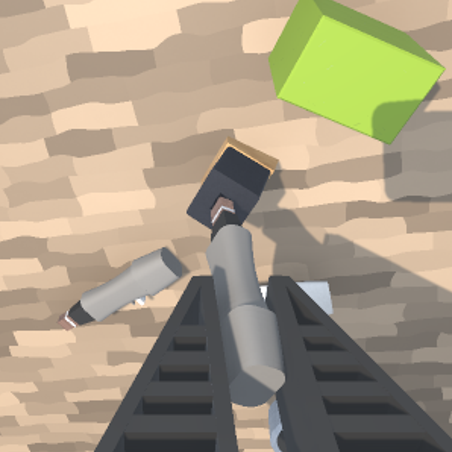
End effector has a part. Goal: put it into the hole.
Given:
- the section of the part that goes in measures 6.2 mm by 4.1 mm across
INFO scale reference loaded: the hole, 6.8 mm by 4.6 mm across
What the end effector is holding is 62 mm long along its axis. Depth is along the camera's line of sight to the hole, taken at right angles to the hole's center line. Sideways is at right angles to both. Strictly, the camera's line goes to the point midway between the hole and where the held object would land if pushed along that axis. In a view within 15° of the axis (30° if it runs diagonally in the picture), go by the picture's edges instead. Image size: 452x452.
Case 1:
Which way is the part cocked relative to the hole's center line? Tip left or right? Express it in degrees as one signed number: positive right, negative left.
-22.2
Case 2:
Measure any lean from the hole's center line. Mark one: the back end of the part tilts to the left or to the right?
right
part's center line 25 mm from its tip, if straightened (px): (197, 247)
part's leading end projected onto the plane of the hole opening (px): (223, 201)
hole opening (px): (221, 205)
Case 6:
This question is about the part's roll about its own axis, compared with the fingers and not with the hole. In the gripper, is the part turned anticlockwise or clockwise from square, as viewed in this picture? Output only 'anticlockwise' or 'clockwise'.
clockwise
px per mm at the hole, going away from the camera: 2.8
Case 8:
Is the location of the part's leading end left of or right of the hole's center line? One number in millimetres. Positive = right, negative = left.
0.0
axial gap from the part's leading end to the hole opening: 3.1 mm
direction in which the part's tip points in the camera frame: [0.00, -0.53, 0.85]
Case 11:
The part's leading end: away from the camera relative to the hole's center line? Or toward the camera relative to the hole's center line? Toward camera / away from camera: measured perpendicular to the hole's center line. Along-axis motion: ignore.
toward
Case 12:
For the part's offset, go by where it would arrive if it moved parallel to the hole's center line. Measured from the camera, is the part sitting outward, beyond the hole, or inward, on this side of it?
Inward
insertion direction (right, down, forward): [0.35, -0.38, 0.85]
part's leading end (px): (221, 206)
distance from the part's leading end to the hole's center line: 1.6 mm
